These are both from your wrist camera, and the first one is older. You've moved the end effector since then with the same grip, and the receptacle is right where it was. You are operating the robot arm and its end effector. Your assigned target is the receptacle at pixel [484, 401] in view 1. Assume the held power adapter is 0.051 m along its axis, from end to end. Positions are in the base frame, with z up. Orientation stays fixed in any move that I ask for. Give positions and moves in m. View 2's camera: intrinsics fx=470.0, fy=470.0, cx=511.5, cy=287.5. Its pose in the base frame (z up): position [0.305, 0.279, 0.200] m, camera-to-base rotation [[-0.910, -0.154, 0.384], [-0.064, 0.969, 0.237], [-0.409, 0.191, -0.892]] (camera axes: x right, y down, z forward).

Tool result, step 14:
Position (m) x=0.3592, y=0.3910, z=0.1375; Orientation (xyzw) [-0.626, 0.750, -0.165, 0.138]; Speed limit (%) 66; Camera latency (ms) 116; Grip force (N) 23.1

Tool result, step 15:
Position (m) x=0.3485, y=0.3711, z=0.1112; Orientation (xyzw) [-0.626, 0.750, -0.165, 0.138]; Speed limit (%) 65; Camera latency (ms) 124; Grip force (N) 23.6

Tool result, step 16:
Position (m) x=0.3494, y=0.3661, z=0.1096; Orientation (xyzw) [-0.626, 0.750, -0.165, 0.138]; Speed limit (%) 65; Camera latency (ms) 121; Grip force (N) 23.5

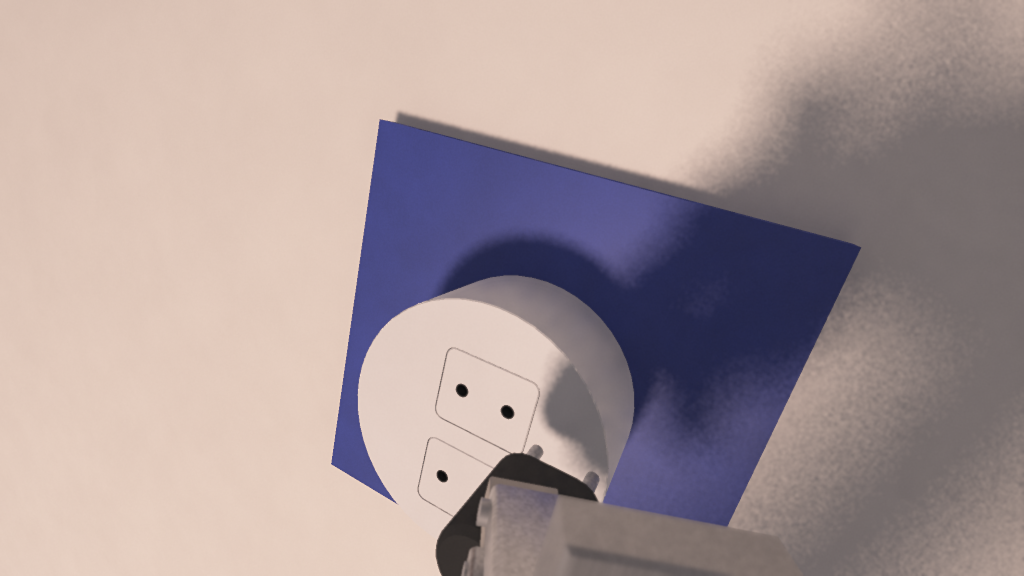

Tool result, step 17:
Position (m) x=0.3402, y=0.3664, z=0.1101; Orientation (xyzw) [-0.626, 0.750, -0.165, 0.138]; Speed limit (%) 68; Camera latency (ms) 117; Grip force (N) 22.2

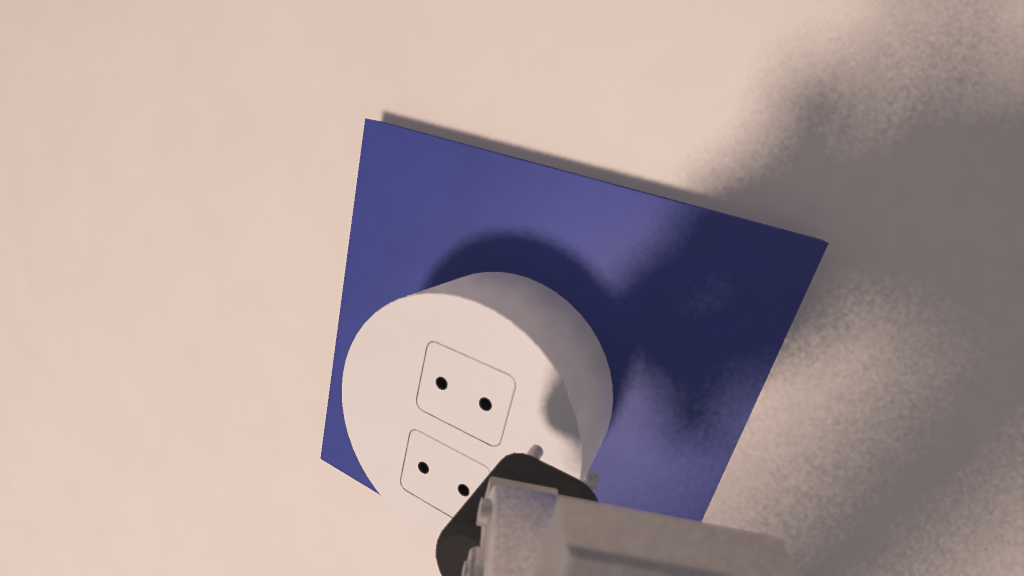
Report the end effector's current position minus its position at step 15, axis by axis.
x=-0.0083, y=-0.0047, z=-0.0011
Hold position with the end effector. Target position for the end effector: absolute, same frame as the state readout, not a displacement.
x=0.3402, y=0.3664, z=0.1101
